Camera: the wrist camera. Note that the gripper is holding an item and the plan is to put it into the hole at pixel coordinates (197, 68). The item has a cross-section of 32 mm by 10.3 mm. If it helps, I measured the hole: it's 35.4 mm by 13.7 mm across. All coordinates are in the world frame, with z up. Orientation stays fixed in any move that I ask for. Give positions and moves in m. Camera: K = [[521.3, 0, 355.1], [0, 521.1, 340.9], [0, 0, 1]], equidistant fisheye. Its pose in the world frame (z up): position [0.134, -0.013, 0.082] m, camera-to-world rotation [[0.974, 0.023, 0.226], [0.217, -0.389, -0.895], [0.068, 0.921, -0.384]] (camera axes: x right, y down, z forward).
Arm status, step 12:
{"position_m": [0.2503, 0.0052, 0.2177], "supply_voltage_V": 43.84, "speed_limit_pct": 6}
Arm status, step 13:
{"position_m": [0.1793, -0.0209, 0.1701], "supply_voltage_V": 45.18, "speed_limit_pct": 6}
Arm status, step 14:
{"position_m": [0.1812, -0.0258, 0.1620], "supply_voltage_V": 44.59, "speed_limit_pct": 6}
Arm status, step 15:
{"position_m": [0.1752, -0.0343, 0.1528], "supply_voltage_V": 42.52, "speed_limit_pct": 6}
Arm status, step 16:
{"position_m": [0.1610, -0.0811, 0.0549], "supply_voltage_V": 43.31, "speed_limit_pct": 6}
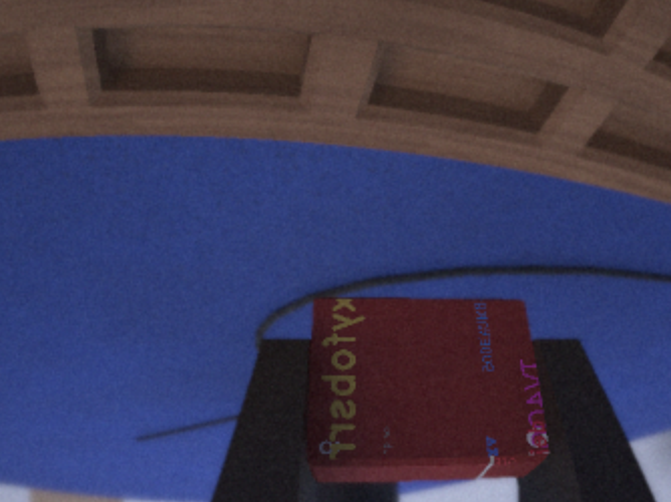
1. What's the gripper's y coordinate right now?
-0.0811

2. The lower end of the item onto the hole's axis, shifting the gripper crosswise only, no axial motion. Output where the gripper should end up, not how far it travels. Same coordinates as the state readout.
[0.1241, -0.0662, 0.0549]

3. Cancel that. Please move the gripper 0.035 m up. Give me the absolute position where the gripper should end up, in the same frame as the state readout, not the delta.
[0.1610, -0.0811, 0.0899]
